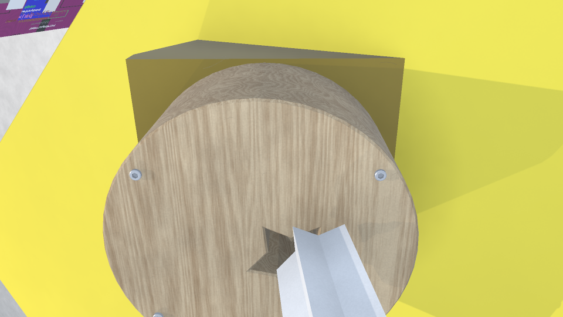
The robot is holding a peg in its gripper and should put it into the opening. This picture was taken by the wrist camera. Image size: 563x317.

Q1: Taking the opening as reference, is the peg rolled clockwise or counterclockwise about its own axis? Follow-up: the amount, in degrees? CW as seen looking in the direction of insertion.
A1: Clockwise, 0.6°
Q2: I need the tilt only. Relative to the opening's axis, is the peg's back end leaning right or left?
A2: Right
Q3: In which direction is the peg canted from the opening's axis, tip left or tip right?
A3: Left
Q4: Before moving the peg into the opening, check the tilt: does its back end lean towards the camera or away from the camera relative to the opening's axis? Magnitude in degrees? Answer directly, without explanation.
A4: Towards, 3.4°
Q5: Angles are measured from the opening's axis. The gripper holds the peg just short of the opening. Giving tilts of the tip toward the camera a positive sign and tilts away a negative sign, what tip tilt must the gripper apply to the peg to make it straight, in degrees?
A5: +3.4°
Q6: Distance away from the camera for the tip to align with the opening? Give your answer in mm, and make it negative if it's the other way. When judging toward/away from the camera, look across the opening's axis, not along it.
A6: 7.1
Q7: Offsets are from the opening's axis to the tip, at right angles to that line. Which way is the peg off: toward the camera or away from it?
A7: Toward the camera, 7.1 mm.
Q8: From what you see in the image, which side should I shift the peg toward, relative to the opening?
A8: The left
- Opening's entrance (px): (291, 259)
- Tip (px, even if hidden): (317, 254)
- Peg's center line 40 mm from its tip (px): (334, 312)
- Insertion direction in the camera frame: [0.02, -0.41, 0.91]
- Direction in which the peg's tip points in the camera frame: [-0.09, -0.35, 0.93]
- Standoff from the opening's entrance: 6.5 mm
